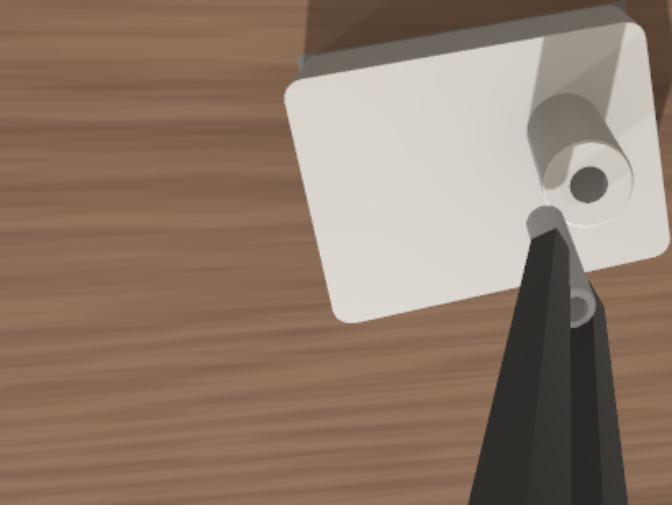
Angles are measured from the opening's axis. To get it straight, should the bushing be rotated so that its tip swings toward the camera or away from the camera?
Away from the camera
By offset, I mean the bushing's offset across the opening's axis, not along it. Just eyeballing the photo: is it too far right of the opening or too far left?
It's too far left.
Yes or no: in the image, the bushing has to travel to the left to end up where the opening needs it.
No
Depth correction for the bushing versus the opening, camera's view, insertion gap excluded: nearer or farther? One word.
nearer
